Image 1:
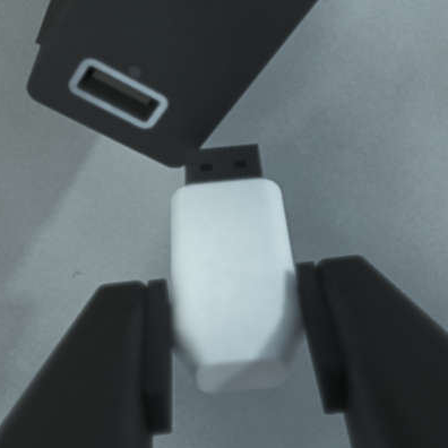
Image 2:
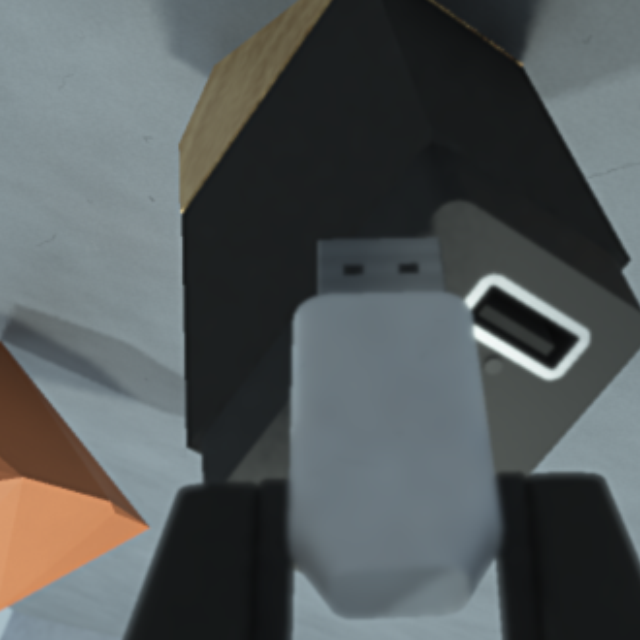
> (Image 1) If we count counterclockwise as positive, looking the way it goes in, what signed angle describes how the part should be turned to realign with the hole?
-37°

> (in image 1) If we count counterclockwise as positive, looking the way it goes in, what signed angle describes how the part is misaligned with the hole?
37°

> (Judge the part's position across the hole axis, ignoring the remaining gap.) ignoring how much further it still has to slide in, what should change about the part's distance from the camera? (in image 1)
make it closer

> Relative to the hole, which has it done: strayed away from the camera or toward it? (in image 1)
away

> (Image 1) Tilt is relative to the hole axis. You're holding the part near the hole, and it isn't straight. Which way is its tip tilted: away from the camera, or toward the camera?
away

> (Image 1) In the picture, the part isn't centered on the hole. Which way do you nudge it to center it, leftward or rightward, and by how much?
Leftward, 18 mm

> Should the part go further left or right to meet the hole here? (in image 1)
left

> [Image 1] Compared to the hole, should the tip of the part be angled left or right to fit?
Right.

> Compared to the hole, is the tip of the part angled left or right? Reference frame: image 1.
Left.

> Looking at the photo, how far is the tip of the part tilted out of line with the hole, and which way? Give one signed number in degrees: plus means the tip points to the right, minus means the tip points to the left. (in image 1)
-4°
